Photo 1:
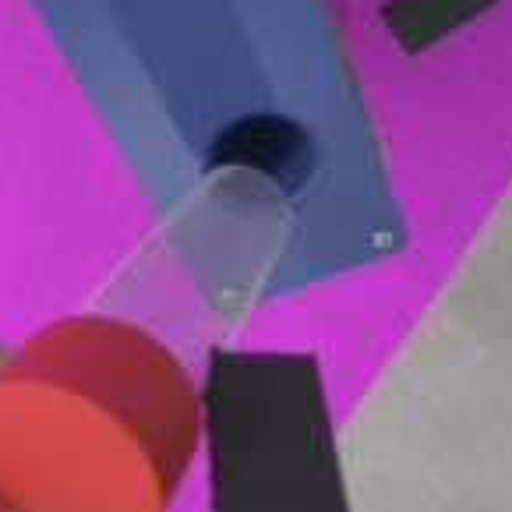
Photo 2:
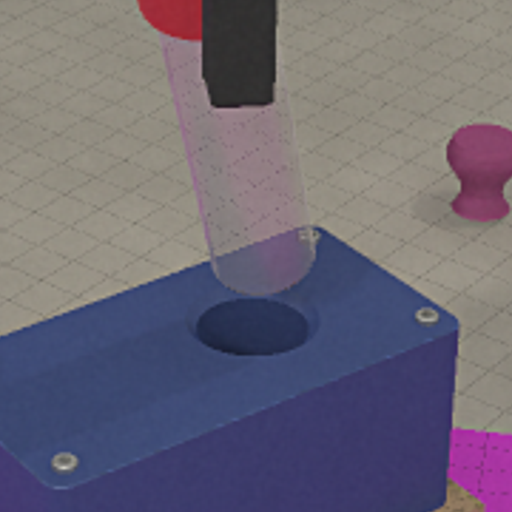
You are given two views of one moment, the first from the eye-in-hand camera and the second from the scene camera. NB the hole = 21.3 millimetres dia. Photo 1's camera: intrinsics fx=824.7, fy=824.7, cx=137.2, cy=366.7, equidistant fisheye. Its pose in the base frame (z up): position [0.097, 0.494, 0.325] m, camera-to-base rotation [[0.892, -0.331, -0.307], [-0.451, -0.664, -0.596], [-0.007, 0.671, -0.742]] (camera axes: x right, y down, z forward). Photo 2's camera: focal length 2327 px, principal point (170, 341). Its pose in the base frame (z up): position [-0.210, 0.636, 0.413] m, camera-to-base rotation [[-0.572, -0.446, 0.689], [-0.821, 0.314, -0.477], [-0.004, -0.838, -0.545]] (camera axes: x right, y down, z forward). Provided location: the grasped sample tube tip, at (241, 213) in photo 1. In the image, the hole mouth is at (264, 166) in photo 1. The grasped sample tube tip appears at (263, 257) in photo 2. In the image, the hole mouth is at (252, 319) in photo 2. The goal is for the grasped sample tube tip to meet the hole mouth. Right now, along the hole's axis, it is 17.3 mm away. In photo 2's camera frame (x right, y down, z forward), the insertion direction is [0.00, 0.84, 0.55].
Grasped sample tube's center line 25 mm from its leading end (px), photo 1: (206, 262)
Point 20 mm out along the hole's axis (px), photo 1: (277, 219)
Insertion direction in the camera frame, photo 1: [0.01, -0.67, 0.74]
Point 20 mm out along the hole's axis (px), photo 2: (254, 226)
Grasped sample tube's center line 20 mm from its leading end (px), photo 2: (249, 186)
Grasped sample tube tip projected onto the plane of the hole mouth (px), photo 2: (261, 337)
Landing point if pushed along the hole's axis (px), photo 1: (232, 168)
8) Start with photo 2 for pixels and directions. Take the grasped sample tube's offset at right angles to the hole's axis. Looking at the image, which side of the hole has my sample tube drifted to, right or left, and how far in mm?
Right, 1.8 mm
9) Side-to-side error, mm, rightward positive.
1.8 mm
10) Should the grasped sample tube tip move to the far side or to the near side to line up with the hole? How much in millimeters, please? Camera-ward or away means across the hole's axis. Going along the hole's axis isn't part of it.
6.1 mm to the far side
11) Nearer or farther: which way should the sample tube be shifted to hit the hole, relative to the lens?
Farther
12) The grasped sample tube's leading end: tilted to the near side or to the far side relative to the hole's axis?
Far side
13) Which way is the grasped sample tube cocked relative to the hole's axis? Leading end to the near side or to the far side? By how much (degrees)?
21° to the far side
